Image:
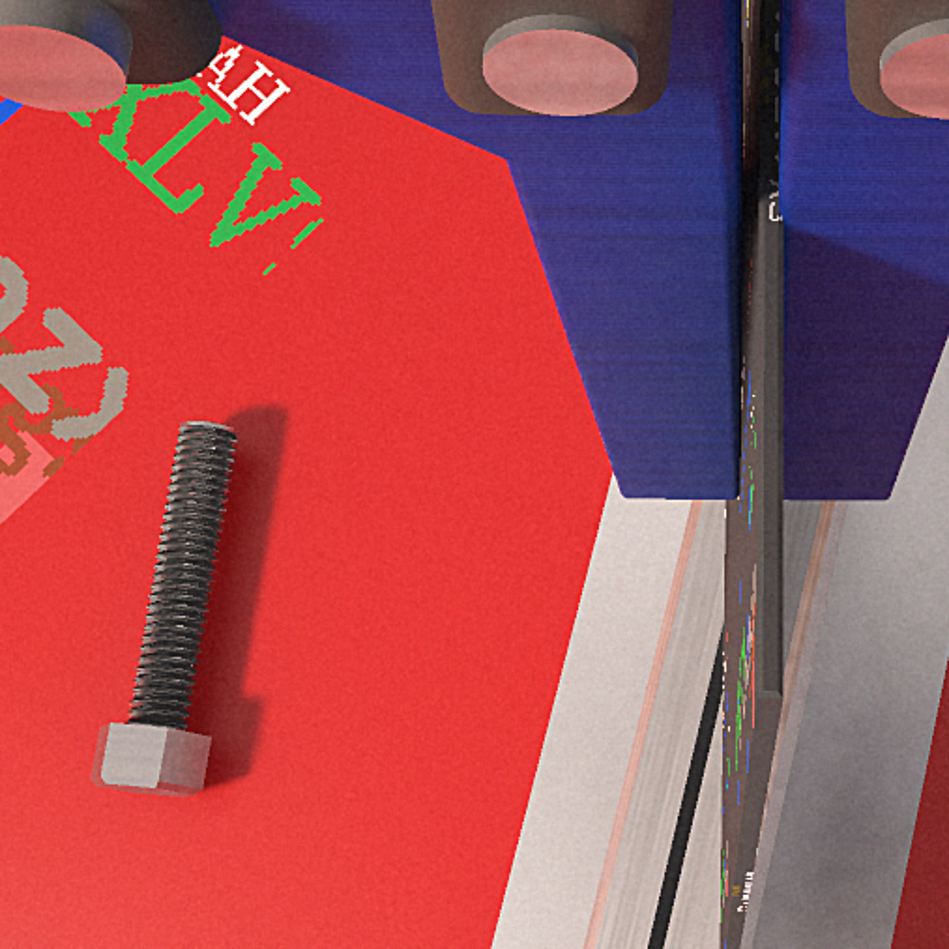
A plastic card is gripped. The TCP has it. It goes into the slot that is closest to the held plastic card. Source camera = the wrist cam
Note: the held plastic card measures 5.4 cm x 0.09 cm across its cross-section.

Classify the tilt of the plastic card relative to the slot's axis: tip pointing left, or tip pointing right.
left
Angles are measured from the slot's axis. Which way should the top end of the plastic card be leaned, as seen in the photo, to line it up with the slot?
Left
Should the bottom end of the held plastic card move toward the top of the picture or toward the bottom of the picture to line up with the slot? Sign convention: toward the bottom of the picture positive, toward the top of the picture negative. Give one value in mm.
5.0
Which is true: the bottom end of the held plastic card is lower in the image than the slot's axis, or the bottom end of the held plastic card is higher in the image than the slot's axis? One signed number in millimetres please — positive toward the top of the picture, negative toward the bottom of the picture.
5.0
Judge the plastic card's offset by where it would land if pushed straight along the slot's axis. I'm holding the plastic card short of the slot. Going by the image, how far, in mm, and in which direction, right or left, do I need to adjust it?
1.8 mm, left
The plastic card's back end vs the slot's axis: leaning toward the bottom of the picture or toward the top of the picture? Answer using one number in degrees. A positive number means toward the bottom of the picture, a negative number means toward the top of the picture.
-6
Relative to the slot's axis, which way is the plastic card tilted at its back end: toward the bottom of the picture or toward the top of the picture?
up
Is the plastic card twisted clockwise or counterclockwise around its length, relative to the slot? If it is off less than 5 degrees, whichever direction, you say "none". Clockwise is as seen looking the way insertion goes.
counterclockwise
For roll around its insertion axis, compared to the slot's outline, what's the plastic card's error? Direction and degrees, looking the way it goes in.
Counterclockwise 12°
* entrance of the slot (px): (707, 723)
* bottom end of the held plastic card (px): (729, 655)
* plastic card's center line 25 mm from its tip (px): (736, 551)
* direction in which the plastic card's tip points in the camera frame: [-0.03, 0.39, 0.92]
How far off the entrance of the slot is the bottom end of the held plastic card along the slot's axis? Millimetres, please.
Unclear from nearly end-on: probably 0 to 14 mm. A side view would help.
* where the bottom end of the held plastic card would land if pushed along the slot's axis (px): (730, 662)
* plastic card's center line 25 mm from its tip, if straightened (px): (716, 591)
